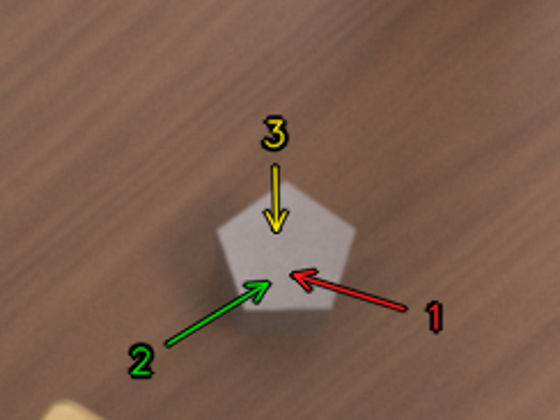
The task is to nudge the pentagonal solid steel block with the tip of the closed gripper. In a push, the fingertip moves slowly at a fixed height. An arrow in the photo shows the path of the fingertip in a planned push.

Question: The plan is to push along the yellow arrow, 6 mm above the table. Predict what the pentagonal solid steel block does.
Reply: It slides along with almost no turn.

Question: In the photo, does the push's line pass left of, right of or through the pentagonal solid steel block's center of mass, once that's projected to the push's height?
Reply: Through it

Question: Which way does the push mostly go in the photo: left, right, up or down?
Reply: down

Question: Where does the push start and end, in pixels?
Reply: From [275, 166] to [276, 230]
